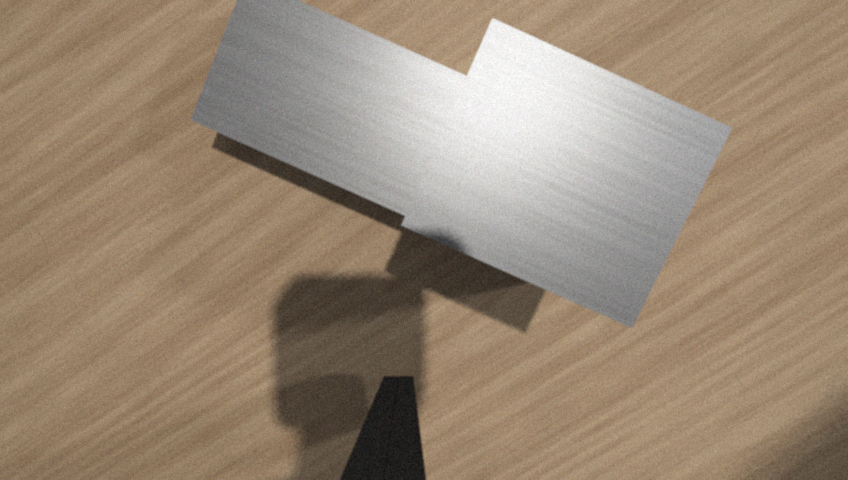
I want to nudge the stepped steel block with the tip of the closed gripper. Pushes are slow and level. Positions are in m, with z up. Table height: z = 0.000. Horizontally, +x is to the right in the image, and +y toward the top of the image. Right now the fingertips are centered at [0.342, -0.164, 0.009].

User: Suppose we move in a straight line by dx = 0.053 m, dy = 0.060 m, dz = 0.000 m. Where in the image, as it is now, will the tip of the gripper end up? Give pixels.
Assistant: [586, 196]

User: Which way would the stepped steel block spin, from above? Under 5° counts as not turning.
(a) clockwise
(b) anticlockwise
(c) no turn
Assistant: b
